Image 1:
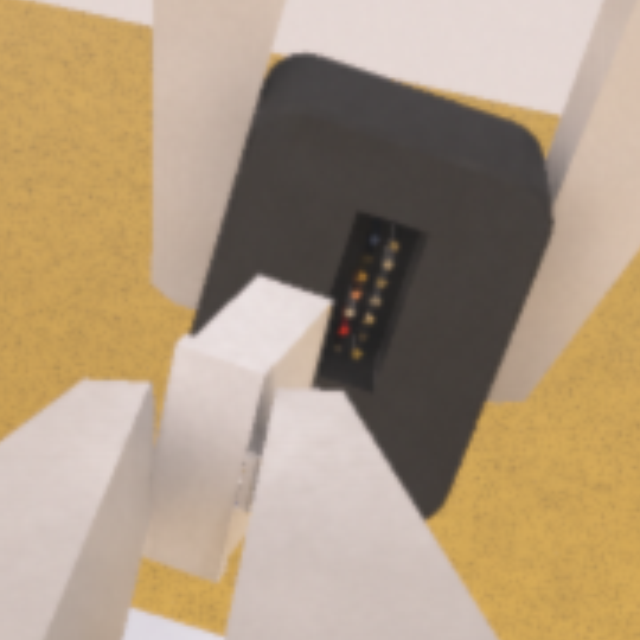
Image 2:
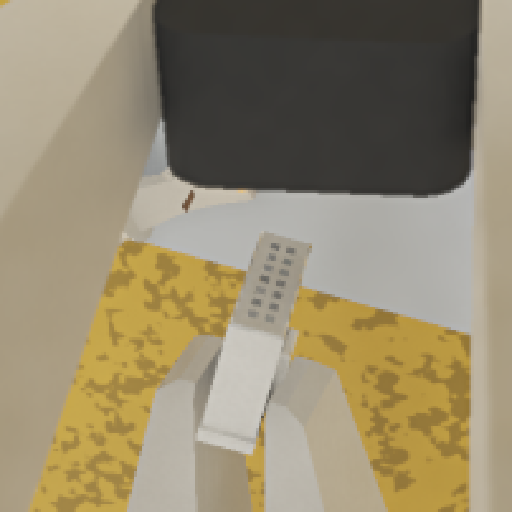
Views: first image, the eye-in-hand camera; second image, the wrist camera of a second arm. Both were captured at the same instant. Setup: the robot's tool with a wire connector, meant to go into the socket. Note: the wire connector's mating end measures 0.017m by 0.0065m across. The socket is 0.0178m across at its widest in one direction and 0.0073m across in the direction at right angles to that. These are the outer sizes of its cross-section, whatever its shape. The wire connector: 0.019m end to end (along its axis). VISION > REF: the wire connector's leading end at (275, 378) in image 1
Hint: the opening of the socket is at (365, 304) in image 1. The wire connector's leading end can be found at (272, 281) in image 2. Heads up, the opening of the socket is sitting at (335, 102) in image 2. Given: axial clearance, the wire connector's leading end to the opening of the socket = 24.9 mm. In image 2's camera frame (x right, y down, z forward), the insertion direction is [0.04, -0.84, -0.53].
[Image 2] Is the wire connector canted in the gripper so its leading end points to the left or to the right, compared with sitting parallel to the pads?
right
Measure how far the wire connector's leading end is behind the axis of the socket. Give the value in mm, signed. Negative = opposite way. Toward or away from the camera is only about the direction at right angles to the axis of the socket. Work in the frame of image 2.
0
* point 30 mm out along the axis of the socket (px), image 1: (353, 443)
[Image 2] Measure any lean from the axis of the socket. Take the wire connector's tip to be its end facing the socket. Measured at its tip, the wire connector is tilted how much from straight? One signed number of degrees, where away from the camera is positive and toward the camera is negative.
-3°
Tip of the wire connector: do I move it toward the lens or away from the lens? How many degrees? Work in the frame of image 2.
Away from the lens, 3°
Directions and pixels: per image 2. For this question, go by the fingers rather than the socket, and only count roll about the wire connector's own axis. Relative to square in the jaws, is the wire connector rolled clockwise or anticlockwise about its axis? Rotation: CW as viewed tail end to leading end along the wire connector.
clockwise
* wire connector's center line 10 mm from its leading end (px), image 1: (236, 422)
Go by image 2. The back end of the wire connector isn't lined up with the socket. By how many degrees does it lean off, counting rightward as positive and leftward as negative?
-14°
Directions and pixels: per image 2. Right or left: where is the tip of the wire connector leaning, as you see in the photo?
right
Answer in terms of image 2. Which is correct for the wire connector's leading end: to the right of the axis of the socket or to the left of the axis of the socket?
left
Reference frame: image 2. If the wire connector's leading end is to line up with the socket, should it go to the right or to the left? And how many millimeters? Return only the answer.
8 mm right
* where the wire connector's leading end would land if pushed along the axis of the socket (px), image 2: (263, 106)
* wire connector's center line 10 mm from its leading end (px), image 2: (256, 340)
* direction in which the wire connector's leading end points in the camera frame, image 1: [0.24, -0.46, 0.85]
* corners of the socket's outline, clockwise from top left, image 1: (357, 209), (429, 233), (372, 392), (303, 371)
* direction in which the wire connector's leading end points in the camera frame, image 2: [0.28, -0.80, -0.53]
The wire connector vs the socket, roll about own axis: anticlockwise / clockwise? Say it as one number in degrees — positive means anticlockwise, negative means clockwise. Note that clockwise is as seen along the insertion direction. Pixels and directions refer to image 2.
4
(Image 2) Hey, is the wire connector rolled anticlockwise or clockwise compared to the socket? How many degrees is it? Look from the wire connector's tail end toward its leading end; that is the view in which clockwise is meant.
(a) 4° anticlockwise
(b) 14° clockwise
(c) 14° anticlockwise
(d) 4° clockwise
a
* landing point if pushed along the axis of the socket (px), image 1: (294, 269)
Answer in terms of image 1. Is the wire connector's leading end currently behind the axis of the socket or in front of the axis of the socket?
in front
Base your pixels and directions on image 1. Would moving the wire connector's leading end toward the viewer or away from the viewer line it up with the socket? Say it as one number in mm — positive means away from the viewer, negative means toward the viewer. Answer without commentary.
3
